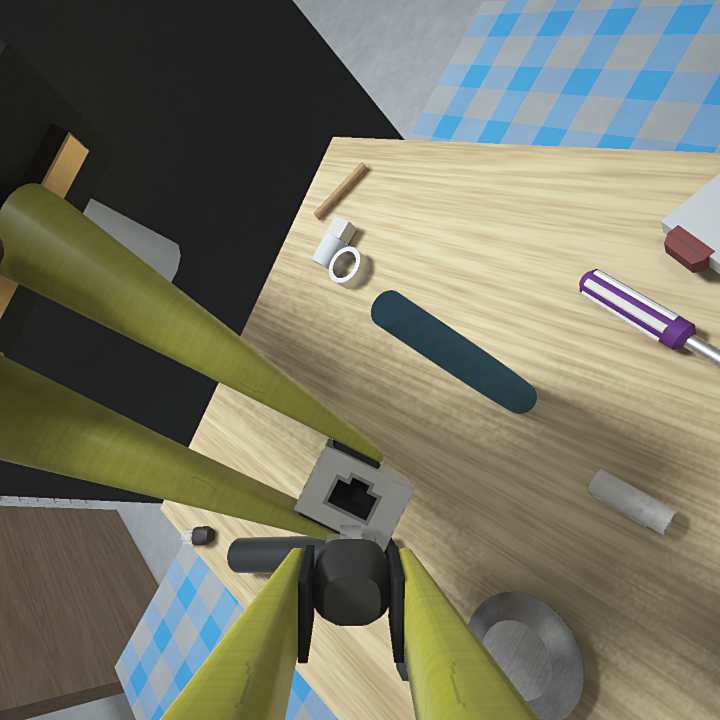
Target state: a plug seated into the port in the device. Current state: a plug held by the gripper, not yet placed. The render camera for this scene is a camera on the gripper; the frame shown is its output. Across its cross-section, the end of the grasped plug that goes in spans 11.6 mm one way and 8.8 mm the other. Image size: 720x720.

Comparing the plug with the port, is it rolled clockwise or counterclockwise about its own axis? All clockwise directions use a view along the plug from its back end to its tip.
counterclockwise
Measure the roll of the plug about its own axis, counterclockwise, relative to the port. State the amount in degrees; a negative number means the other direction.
26
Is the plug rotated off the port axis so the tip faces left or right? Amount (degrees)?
0 deg
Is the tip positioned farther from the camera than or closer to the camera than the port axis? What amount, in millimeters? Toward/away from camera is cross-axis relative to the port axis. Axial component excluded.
8 mm farther
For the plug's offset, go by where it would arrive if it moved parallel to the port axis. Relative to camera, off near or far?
Far
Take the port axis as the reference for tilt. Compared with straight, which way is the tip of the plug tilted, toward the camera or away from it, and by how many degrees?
Away from the camera, 4°
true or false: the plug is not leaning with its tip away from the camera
false
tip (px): (350, 547)
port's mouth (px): (352, 499)
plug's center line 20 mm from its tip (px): (351, 576)
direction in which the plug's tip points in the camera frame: [-0.03, 0.08, 1.00]
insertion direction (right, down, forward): [-0.02, 0.02, 1.00]
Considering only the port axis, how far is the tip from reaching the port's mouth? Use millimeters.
Can't tell exactly when looking along the axis: probably 7 to 22 mm. A side view would settle it.
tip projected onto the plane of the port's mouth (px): (350, 529)
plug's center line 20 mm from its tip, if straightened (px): (350, 583)
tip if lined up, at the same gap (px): (352, 514)
